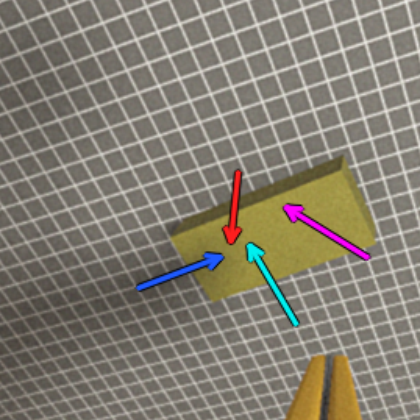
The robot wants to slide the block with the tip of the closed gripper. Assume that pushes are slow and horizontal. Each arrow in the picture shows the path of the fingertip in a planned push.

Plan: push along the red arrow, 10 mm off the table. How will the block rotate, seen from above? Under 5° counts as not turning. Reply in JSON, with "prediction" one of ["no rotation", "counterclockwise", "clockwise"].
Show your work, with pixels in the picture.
The push goes from [238, 172] to [230, 241].
In the picture, it goes mostly down.
The center of mass is at [276, 230].
The push's line passes left of the center of mass.
Pushing down, left of the center of mass, turns it counterclockwise.
Answer: {"prediction": "counterclockwise"}
